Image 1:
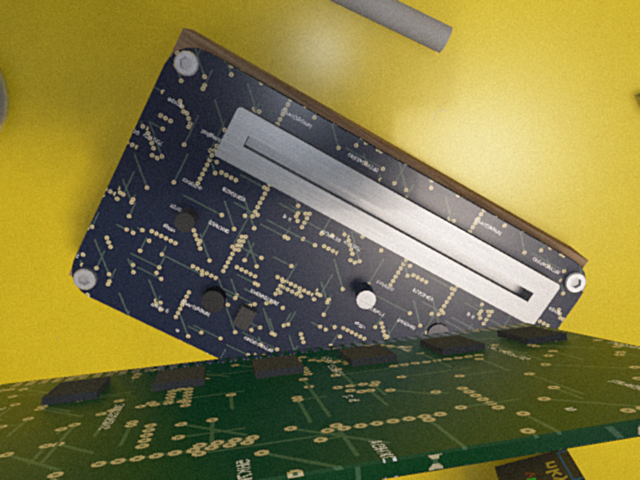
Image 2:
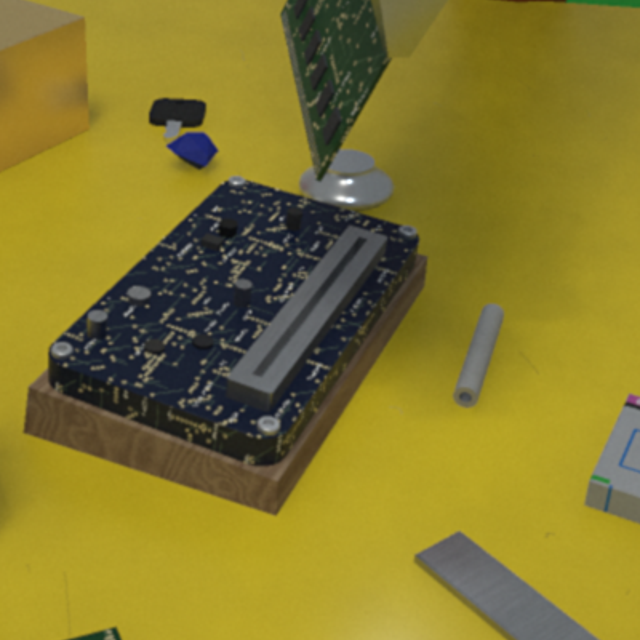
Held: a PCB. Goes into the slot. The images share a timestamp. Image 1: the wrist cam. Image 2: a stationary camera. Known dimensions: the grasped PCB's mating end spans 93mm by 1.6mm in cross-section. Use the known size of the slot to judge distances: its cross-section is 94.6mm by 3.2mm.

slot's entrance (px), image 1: (395, 223)
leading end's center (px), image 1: (288, 354)
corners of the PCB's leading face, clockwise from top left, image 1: (18, 381), (514, 323), (515, 332), (19, 391)
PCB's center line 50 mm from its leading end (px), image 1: (360, 454)
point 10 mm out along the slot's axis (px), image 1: (401, 232)
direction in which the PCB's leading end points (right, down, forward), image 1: [-0.18, 0.03, 0.98]
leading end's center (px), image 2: (298, 91)
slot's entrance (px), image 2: (314, 300)
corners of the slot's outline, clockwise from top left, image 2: (358, 237), (366, 240), (262, 376), (252, 372)
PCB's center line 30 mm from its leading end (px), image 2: (339, 15)
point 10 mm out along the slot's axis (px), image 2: (318, 275)
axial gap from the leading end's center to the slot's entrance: 61.5 mm
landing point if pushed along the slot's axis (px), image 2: (278, 253)
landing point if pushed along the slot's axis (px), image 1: (294, 253)
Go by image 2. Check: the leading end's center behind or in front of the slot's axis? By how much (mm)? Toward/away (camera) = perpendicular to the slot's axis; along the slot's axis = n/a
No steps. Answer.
behind, 26.5 mm
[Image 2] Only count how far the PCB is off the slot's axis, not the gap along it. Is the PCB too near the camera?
No
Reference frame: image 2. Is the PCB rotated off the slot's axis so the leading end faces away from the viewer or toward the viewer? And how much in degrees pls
away, 6°
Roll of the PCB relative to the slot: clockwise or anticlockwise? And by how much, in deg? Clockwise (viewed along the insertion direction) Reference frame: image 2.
anticlockwise, 32°
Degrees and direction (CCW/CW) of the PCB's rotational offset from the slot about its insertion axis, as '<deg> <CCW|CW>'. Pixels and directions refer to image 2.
32 CCW
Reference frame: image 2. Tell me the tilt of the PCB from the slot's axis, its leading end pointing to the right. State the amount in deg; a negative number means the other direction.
-19
